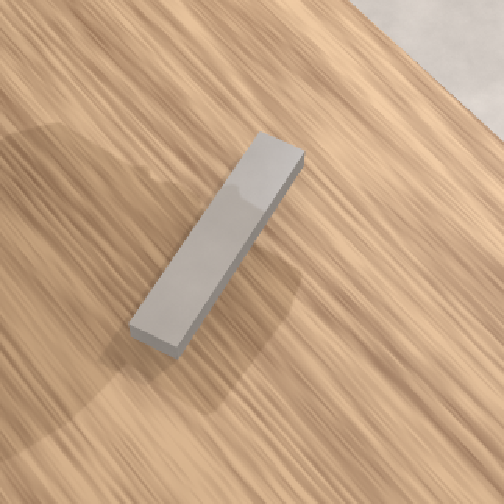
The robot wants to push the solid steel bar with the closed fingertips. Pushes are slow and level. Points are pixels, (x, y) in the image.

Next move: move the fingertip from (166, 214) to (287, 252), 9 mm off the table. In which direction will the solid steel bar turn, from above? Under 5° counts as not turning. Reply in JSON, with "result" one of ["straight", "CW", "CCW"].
{"result": "CW"}
